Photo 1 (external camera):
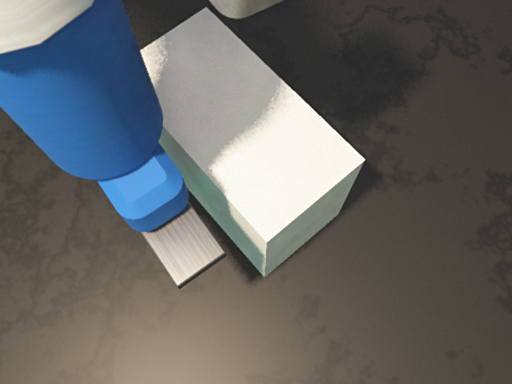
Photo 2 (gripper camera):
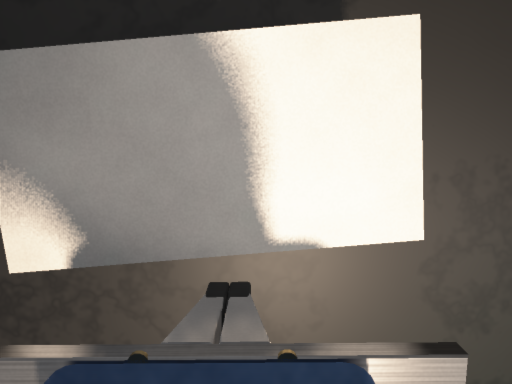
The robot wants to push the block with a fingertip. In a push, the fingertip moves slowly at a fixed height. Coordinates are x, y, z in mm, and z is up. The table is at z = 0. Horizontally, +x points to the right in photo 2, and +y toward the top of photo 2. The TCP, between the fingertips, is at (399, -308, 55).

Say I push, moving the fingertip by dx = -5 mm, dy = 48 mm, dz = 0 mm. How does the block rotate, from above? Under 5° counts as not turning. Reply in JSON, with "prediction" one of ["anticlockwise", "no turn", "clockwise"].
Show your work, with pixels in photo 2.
The push goes from (229, 300) to (216, 175).
In photo 2, it goes mostly up.
The center of mass is at (219, 147). Projected to the push's height, it's at (215, 148).
The push's line passes through the center of mass.
Pushing up, through the center of mass, slides it with almost no turn.
Answer: {"prediction": "no turn"}
